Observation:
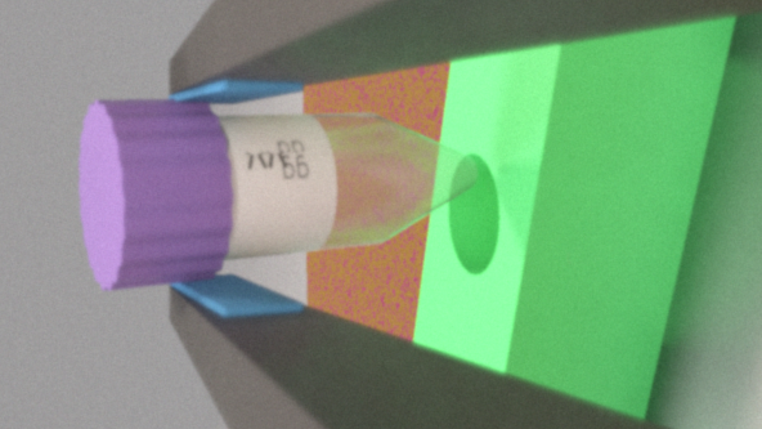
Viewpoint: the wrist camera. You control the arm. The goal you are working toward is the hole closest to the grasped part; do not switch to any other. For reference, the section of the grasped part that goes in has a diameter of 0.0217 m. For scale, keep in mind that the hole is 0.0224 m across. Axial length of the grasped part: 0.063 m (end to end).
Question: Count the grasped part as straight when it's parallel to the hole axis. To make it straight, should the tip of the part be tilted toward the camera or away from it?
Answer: The tip should be tilted 10° toward the camera.
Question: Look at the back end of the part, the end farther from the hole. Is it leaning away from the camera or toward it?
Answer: Toward it
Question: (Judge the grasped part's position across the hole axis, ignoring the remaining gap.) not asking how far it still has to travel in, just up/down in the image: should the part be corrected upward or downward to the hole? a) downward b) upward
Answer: a
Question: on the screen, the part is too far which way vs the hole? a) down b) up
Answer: b
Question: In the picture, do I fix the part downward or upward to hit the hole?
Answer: Fix it downward in the picture.
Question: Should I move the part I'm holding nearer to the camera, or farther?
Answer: I should move it farther.
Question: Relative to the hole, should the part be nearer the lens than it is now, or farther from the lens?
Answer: Farther
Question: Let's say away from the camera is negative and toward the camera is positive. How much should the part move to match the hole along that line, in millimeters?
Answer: -9 mm
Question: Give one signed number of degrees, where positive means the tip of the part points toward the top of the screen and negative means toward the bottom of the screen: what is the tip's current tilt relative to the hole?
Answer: 3
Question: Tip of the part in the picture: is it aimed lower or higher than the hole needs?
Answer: higher
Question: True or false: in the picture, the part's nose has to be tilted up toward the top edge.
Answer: False
